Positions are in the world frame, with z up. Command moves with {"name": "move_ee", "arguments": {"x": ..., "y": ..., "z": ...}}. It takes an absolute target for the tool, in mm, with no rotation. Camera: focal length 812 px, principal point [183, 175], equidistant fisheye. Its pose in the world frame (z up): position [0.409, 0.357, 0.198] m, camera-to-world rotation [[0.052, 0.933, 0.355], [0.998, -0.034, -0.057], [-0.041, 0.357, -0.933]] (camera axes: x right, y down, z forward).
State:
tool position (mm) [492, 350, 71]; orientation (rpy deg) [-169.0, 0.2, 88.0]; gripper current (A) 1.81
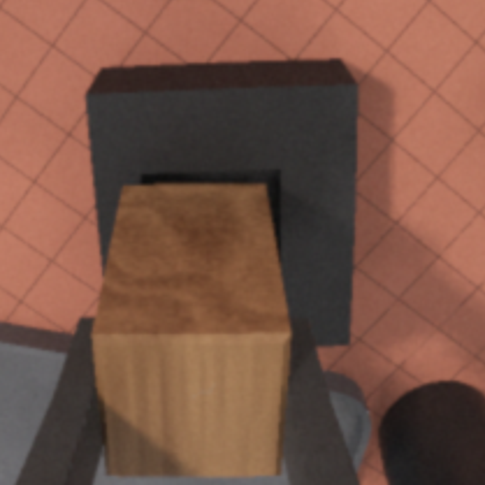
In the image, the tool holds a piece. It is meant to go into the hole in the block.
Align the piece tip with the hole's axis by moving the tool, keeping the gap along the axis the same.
{"name": "move_ee", "arguments": {"x": 491, "y": 354, "z": 71}}
